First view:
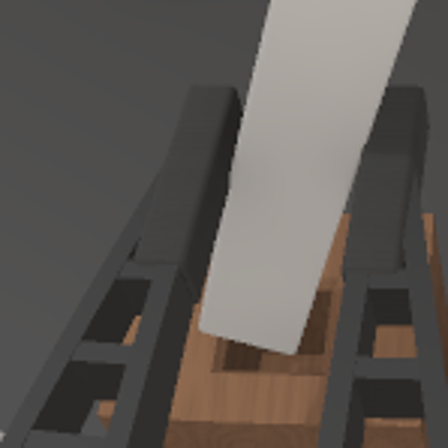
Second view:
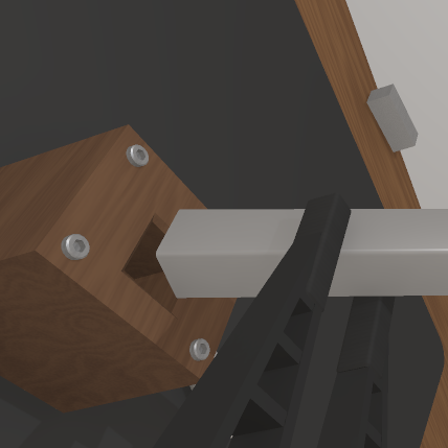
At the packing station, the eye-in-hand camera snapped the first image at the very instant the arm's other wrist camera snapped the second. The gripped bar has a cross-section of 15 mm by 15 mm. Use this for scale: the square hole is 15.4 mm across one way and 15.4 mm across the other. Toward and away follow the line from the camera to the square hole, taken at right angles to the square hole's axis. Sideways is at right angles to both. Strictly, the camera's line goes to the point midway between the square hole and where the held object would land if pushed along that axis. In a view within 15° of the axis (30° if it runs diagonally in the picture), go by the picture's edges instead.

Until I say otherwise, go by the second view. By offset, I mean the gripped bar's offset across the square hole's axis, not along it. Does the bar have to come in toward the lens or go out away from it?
out

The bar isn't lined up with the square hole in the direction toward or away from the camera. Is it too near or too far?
Too near

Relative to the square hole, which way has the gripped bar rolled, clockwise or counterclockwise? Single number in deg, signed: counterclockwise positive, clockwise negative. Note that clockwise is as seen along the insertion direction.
-2

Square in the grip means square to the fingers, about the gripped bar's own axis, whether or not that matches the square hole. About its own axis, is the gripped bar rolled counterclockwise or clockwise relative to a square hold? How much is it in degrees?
0 deg

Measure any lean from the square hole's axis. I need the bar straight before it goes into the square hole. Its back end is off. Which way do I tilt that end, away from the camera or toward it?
Toward the camera.

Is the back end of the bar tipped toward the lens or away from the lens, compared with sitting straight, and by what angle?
Away from the lens, 14°
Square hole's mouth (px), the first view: (276,324)
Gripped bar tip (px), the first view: (255,303)
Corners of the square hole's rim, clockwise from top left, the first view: (235,284), (330,285), (320,368), (220,365)
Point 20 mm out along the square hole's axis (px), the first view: (248,243)
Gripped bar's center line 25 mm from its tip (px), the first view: (283,198)
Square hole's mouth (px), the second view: (166,265)
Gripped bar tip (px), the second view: (178,253)
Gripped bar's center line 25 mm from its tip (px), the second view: (289,252)
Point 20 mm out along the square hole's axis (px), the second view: (239,245)
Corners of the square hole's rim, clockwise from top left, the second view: (156,220), (199,261), (176,311), (128,270)
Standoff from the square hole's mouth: 5.1 mm
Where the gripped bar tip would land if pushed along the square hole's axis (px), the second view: (160,258)
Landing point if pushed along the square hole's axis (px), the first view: (262,322)

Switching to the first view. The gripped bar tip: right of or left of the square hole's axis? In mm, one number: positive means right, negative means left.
-1.9

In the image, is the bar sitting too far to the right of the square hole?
No
